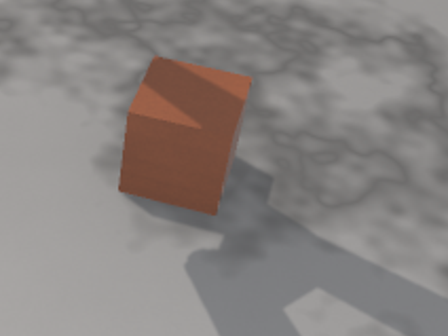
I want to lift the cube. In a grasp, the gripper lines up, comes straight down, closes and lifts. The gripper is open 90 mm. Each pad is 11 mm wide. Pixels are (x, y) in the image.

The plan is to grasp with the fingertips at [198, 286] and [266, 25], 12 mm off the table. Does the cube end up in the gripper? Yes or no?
Yes
